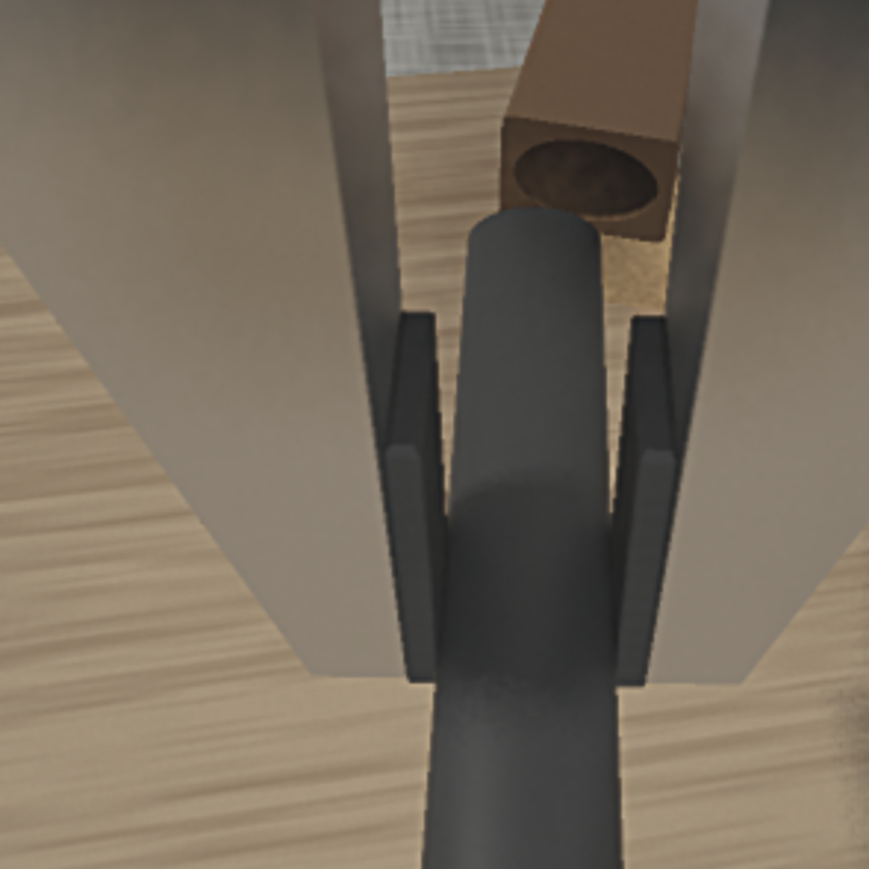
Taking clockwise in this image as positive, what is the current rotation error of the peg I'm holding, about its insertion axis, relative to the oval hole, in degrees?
-2°
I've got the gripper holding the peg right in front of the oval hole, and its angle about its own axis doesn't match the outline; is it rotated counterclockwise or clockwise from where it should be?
It's rotated 2° counterclockwise from where it should be.
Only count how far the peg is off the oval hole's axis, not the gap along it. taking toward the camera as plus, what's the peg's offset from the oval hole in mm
-7 mm
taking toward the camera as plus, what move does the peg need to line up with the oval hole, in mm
+7 mm
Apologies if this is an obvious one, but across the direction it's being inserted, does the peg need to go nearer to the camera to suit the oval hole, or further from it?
nearer
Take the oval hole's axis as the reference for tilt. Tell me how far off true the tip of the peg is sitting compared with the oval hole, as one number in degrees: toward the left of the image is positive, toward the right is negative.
10°
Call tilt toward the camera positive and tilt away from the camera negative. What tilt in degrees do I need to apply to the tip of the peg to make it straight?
+4°
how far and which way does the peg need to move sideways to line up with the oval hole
3 mm right
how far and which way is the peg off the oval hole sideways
3 mm left
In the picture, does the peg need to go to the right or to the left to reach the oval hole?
It needs to go to the right.
